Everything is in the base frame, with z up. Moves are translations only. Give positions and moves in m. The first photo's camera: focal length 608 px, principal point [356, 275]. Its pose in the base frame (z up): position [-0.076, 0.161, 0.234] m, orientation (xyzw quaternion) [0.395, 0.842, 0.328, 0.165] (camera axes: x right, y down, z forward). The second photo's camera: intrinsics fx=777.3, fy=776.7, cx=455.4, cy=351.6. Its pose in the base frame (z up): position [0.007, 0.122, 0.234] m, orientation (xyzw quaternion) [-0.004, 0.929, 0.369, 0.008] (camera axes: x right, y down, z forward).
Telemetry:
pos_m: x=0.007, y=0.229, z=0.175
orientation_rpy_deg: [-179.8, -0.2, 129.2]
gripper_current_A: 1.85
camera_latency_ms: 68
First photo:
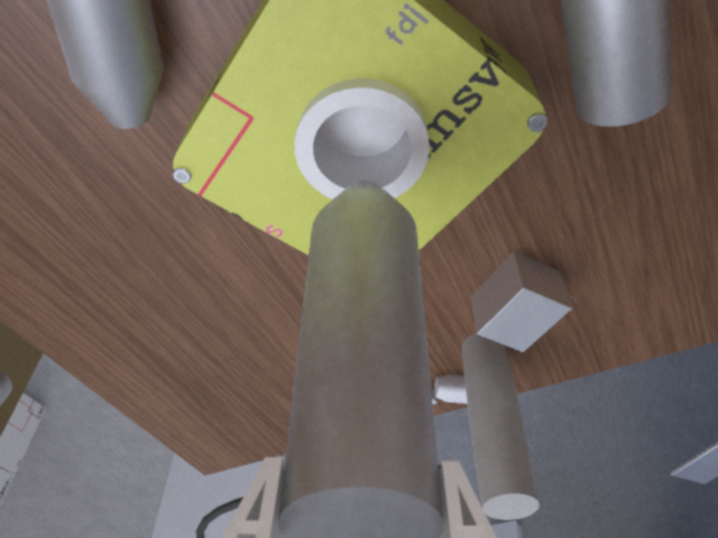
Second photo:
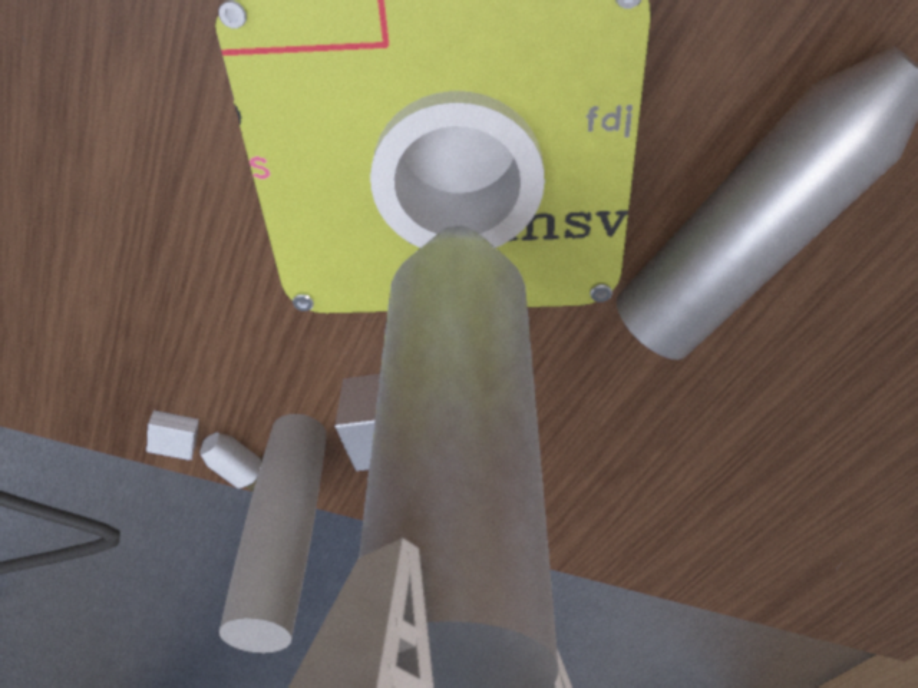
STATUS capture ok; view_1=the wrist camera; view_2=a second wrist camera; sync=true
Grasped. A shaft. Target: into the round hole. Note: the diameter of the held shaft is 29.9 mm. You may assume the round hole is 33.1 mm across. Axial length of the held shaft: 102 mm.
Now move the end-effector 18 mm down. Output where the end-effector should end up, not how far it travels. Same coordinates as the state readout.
x=0.007, y=0.229, z=0.157
